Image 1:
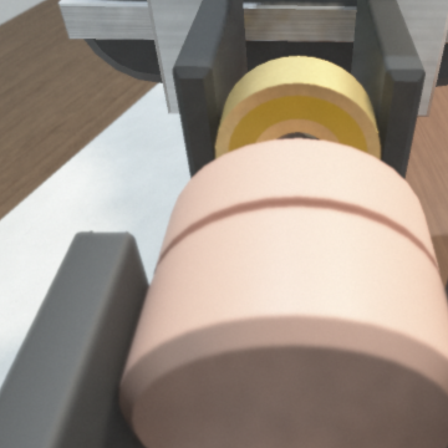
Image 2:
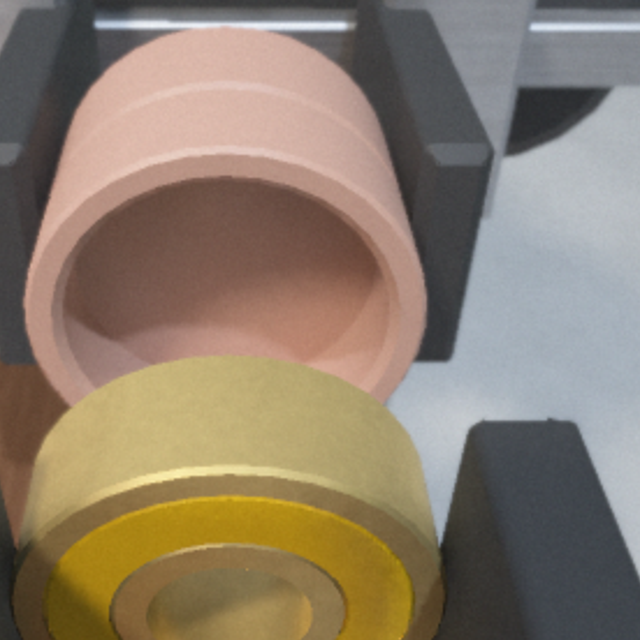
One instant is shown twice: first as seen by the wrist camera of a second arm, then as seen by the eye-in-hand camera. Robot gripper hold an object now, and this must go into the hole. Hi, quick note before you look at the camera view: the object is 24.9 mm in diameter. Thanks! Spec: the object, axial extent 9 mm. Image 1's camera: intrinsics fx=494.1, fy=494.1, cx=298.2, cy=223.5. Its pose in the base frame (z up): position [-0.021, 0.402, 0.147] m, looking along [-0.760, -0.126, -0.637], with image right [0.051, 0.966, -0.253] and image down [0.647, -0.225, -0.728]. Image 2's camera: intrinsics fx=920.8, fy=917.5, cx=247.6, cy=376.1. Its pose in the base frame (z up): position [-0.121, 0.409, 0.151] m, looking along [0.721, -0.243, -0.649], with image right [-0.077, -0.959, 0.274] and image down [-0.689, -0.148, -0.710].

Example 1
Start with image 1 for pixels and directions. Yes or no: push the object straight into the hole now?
Yes. It's lined up and straight, so guide it straight in.
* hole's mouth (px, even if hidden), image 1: (297, 243)
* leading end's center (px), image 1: (297, 158)
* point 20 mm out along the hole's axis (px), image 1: (298, 152)
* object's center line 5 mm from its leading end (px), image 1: (298, 140)
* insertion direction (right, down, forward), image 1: [-0.01, 0.68, -0.73]
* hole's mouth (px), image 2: (226, 331)
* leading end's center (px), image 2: (229, 503)
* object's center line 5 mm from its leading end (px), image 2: (229, 567)
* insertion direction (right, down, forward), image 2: [-0.02, -0.66, 0.75]
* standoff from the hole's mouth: 18.0 mm
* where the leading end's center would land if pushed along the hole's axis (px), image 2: (228, 329)
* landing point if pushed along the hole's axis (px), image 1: (296, 243)
